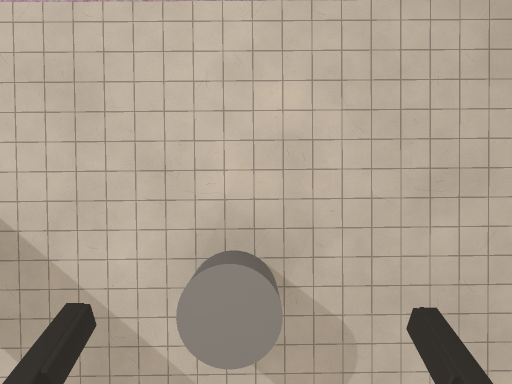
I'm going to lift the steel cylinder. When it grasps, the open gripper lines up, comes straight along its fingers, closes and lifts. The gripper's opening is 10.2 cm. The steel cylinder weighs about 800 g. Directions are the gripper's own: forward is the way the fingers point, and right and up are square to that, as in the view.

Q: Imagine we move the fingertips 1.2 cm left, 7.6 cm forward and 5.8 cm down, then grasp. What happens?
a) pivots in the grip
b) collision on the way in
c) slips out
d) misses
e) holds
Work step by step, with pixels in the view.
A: Open fingertips: (152, 284) and (314, 286)
Their height above the table: 1.6 cm
Way in: clear.
The fingers overlap it by 2.4 cm from their tips.
Width at the pads: 6.0 cm
Once gripped, the pads press on it head-on.
Weight: about 800 g
Center of mass: (231, 304)
The pads can hold that.
Answer: e

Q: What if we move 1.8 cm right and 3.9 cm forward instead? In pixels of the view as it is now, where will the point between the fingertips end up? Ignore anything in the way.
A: (295, 245)

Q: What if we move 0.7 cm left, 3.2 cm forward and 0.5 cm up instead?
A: (235, 244)
